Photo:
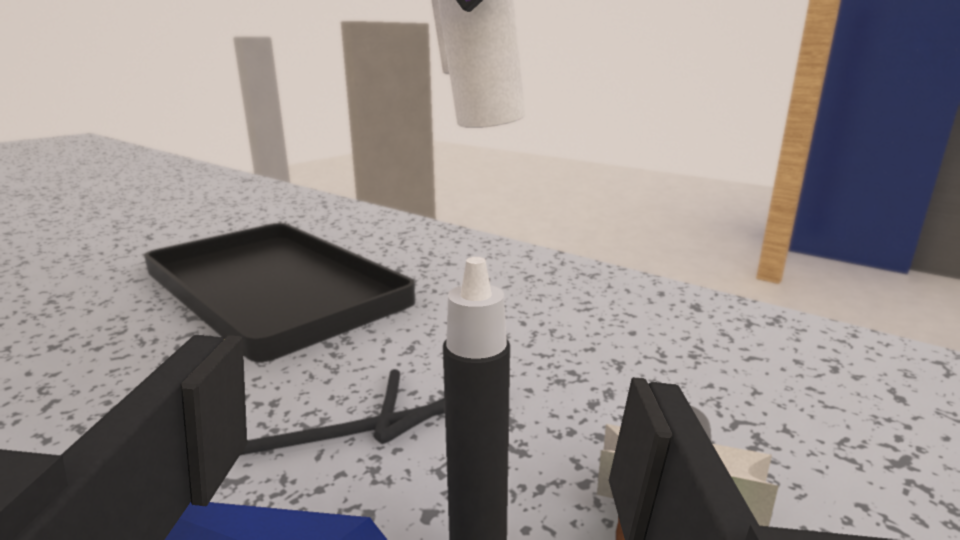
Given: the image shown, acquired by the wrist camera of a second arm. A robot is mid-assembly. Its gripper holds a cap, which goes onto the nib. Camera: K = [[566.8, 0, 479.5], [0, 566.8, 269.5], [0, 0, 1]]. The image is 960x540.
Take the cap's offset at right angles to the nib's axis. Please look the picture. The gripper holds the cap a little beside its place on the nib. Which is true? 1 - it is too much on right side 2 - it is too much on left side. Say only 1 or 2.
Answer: 1
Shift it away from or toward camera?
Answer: Toward
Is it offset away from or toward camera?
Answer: Away
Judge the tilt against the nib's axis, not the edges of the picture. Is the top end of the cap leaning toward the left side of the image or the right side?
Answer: Left side
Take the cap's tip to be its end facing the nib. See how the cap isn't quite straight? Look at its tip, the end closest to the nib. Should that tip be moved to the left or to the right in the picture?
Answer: Left
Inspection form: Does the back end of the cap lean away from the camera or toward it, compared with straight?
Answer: The back end leans 4° toward the camera.
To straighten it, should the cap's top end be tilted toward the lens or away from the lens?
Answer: Away from the lens, 4 degrees.
